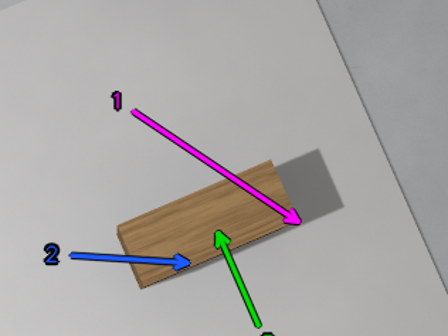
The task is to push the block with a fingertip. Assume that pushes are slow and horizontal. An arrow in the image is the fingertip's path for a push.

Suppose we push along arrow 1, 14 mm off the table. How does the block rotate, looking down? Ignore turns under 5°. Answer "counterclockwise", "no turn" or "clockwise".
clockwise
